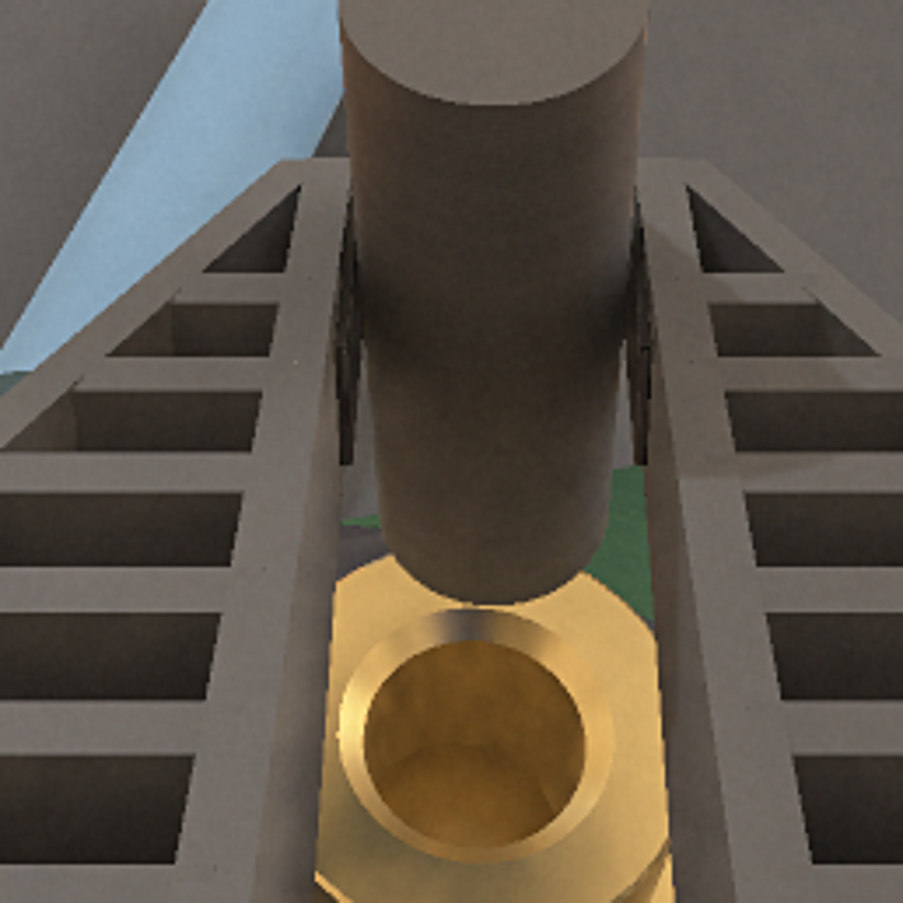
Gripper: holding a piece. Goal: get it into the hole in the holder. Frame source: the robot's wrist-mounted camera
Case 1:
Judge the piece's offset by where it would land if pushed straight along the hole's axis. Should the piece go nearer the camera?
Yes
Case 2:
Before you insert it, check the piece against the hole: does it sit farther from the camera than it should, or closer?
Farther
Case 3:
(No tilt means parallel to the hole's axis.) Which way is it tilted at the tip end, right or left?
right
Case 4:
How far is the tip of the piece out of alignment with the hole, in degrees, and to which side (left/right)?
4.9 degrees, right
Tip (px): [493, 504]
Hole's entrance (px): [476, 730]
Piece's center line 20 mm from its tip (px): [493, 334]
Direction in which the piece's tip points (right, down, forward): [0.00, 0.61, 0.79]
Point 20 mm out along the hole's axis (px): [501, 598]
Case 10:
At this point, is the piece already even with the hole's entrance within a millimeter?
No
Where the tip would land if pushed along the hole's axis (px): [473, 622]
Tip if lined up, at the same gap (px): [497, 617]
